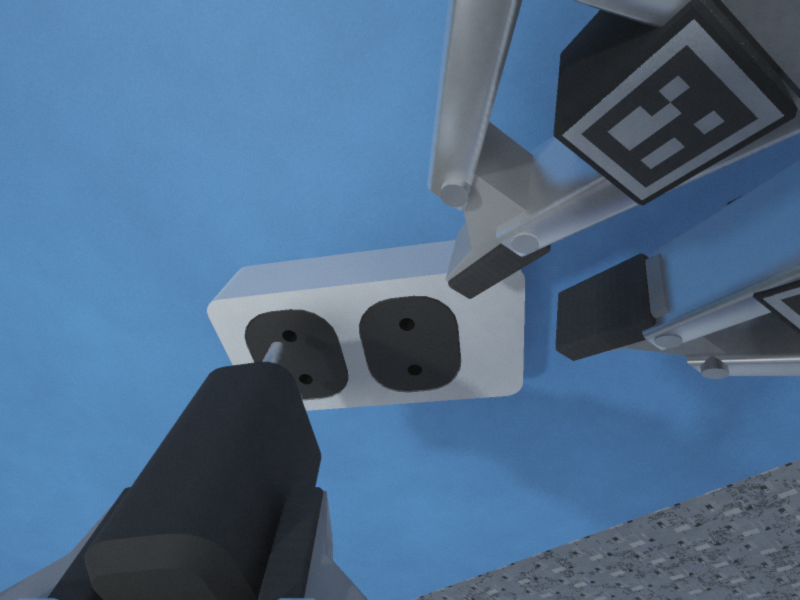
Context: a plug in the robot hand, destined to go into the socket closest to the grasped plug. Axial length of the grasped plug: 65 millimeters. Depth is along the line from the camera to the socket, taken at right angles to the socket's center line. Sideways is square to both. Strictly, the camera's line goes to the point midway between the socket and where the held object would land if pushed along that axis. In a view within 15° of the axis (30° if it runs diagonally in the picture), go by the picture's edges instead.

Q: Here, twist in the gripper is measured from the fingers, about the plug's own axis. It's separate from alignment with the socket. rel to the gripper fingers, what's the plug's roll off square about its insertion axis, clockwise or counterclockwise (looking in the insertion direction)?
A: counterclockwise

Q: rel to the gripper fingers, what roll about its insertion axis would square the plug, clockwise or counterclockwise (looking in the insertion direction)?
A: clockwise

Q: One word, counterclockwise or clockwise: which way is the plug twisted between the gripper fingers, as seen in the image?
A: counterclockwise

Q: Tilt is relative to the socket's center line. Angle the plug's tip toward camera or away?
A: toward

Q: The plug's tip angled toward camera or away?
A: away

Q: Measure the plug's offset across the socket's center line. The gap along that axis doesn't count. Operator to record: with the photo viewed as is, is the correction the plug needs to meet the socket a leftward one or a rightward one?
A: Rightward

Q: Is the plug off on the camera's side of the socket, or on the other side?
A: the camera's side

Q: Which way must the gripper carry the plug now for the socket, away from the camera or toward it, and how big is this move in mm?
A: Away from the camera, 3.2 mm.

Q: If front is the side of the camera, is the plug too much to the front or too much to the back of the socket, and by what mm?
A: Too much to the front, 3.2 mm.
